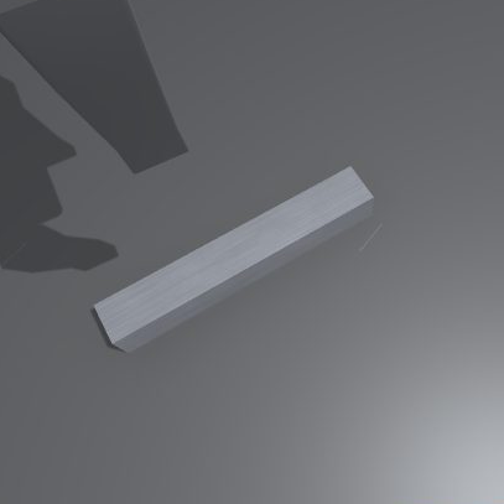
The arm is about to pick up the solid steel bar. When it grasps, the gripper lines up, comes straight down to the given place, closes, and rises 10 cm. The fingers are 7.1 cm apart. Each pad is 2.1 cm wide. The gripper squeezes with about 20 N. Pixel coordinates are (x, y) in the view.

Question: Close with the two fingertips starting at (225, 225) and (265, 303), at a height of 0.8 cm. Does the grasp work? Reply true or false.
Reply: true
